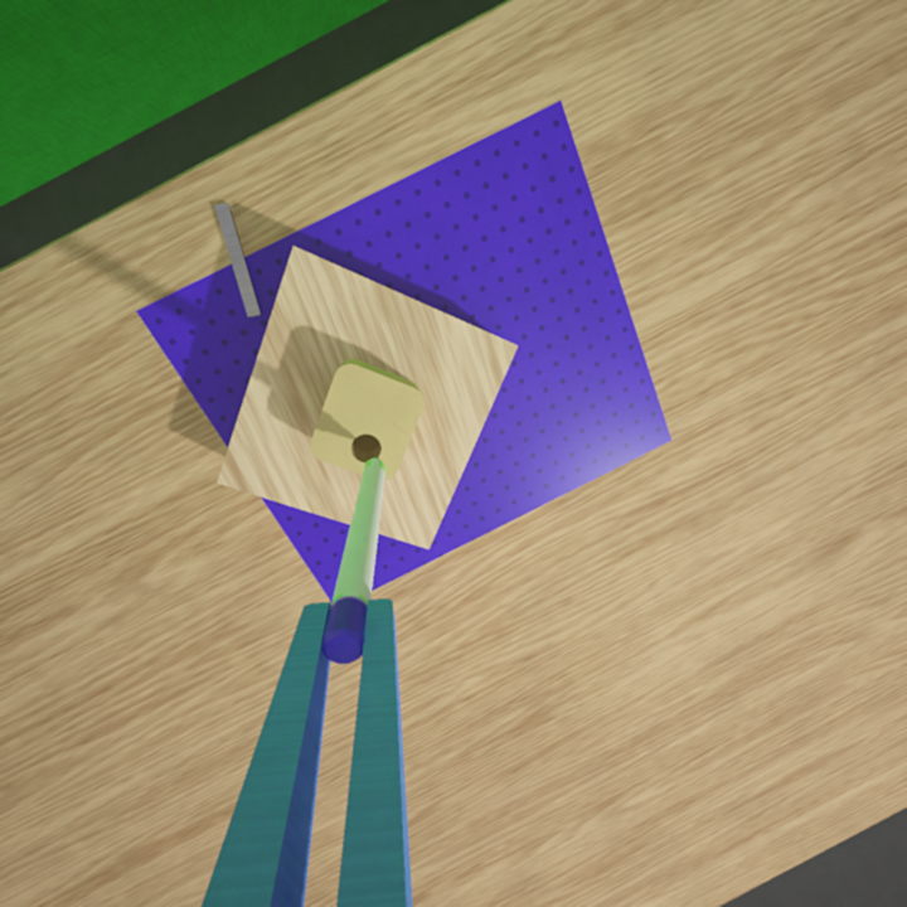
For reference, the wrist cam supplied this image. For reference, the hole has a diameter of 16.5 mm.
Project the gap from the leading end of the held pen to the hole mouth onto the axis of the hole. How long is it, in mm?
Unclear at this size: roughly 0 to 20 mm. A closer look would help.
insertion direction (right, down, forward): [-0.15, -0.28, 0.95]
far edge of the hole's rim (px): [365, 462]

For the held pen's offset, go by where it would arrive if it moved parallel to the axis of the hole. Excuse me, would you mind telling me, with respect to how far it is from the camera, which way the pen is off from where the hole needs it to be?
Too far from the camera

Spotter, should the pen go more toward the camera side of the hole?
Yes

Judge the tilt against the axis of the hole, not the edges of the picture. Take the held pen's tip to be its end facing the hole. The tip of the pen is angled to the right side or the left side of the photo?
It is angled to the right side.

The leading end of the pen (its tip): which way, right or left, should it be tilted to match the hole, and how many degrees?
Left, 3.0°
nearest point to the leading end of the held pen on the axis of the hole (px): [365, 453]
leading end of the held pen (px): [377, 456]

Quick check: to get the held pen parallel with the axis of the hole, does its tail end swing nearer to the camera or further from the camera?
nearer

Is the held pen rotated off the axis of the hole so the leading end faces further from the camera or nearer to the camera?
nearer
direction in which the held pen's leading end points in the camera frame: [-0.09, -0.31, 0.95]
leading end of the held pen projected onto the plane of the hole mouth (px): [377, 451]
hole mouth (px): [366, 448]

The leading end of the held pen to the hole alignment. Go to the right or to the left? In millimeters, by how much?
6 mm left

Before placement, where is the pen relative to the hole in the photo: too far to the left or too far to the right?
It's too far to the right.
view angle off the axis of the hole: 15.8°
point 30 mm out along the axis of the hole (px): [364, 465]

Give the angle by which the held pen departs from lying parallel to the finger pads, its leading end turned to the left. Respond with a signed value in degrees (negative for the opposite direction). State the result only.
+1.4
